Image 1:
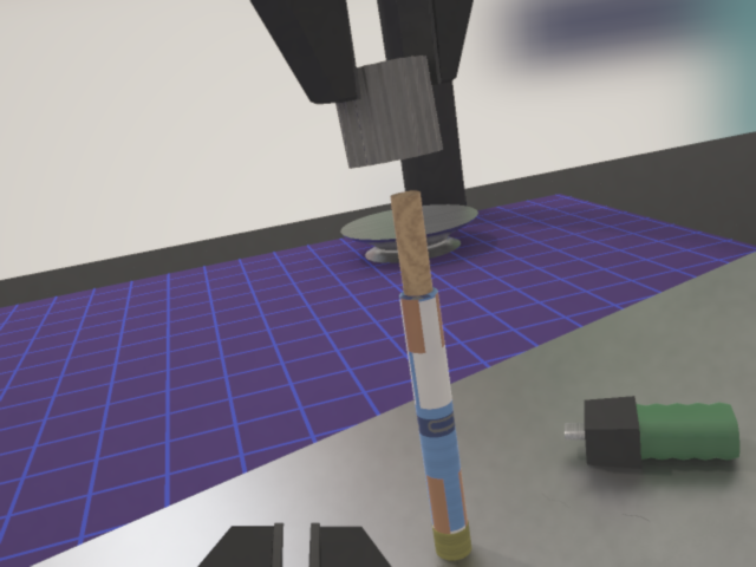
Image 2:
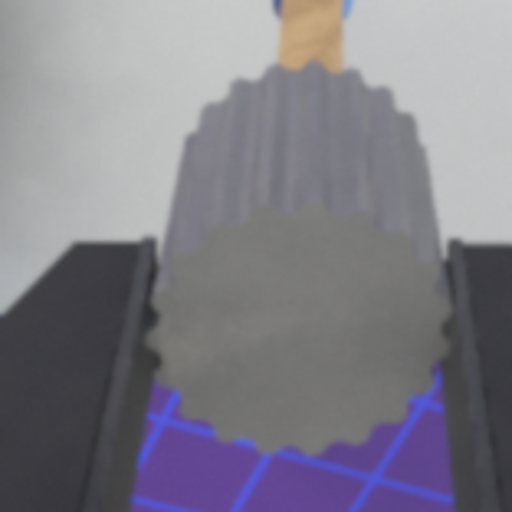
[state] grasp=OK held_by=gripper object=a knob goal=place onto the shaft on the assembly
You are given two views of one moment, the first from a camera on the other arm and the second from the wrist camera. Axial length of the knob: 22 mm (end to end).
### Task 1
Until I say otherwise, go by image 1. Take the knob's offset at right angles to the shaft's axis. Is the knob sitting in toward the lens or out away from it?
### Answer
out
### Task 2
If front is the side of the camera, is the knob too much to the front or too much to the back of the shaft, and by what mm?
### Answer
Too much to the back, 1 mm.
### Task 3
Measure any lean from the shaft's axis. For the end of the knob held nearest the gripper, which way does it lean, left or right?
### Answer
left
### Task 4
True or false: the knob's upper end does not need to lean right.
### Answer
false
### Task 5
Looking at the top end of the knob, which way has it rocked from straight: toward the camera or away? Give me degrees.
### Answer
Away from the camera, 5°
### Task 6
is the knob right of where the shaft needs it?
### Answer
no
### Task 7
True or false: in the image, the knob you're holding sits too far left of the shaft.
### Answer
True
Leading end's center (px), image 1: [395, 158]
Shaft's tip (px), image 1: [405, 194]
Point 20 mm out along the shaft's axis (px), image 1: [393, 111]
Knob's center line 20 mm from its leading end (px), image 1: [379, 75]
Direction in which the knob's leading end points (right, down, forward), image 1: [0.20, 0.96, 0.20]
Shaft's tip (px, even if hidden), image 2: [307, 128]
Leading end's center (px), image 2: [304, 171]
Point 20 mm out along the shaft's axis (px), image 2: [302, 271]
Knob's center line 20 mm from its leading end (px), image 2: [302, 316]
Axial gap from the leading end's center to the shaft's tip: 9 mm
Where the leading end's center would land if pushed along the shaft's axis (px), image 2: [306, 115]
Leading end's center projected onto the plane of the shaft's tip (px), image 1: [400, 194]
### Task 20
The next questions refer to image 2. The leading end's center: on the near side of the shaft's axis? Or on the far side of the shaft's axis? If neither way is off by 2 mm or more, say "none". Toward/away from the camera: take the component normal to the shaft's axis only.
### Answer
none
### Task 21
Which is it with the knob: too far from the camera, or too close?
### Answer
Too close to the camera, 2 mm.
